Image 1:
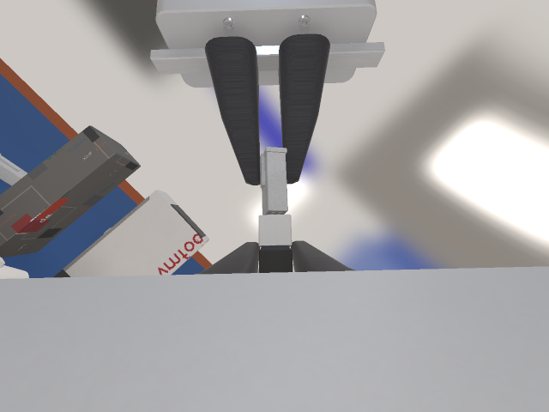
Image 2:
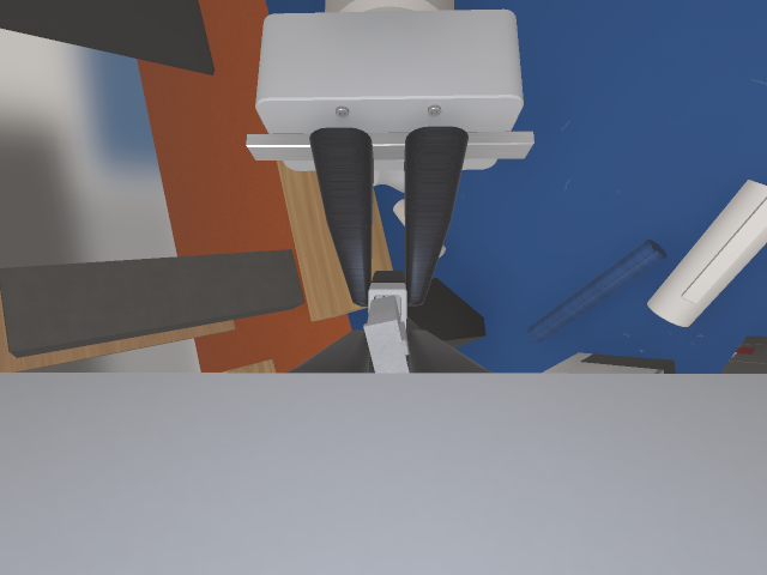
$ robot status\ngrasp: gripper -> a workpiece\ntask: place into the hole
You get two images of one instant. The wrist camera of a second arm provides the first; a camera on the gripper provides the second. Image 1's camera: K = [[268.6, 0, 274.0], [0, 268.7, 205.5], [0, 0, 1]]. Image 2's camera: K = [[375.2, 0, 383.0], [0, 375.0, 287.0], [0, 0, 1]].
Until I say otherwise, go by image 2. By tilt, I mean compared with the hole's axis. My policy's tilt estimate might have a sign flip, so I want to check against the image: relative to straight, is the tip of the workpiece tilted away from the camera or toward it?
The tip is tilted toward the camera.
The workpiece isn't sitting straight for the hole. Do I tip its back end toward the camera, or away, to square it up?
Toward
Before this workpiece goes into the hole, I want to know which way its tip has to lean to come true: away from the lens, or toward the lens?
Away from the lens
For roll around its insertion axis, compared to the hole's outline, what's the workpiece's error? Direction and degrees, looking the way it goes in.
Counterclockwise 12°
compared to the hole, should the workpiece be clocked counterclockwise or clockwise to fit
clockwise
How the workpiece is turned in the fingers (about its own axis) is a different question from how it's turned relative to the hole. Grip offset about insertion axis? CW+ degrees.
-12°
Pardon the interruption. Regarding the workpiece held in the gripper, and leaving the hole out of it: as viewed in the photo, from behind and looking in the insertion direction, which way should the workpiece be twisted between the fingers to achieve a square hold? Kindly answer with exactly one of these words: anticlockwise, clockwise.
clockwise
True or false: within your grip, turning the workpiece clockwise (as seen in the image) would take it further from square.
False
